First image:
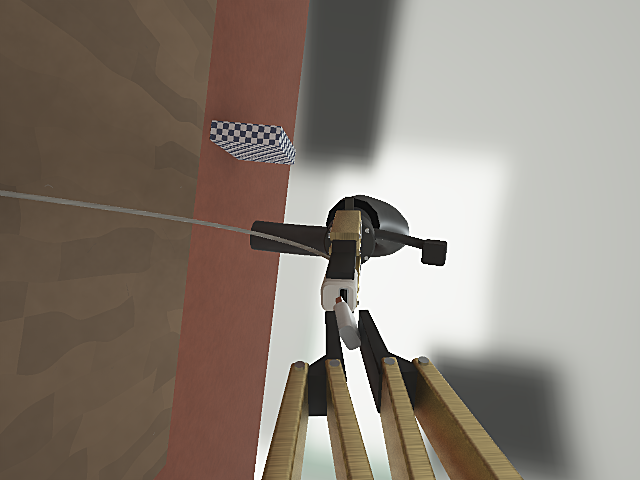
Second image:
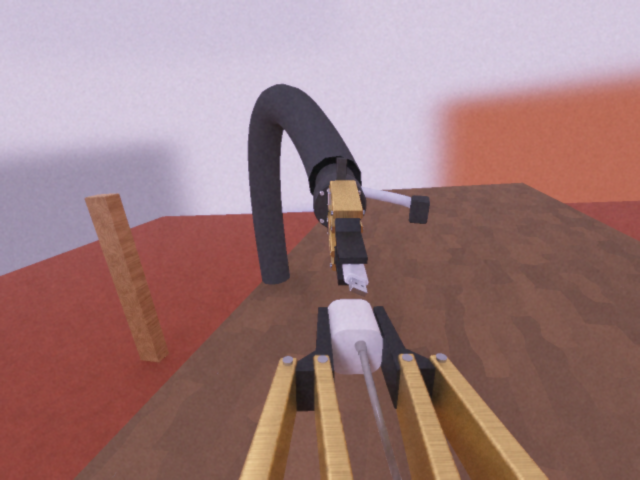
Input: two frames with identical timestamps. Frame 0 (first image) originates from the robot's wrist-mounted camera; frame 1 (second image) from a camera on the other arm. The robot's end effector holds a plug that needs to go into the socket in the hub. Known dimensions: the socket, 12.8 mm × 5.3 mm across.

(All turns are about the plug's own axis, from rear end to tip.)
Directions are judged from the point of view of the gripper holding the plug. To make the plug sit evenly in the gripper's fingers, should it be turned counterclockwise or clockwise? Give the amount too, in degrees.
28° clockwise

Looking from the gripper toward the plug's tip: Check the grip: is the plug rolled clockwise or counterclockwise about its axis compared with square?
counterclockwise

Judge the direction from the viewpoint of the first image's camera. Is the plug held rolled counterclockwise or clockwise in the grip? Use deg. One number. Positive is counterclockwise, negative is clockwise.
28
